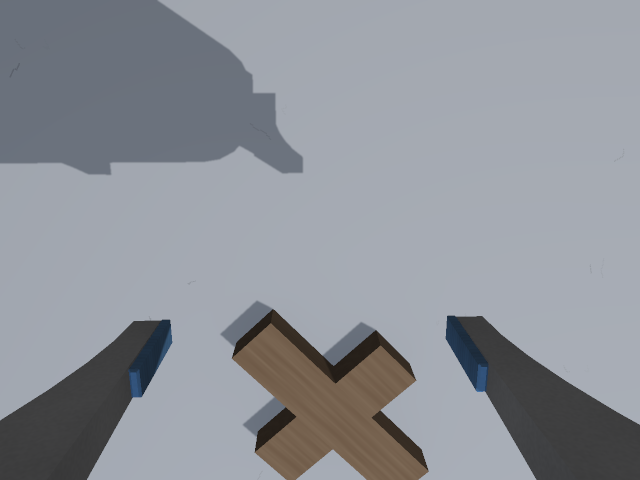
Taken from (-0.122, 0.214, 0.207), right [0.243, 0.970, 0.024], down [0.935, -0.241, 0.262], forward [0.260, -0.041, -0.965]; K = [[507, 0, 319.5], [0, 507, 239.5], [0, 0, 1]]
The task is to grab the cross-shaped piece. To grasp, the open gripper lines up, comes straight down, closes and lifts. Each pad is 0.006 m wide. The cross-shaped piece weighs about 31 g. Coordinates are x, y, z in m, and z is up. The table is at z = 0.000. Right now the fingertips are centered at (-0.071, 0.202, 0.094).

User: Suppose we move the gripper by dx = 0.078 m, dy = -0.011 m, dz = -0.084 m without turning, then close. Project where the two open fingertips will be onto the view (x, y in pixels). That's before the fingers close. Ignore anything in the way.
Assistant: (254, 409) and (403, 407)

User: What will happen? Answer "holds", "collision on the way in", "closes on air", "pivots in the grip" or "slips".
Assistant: holds
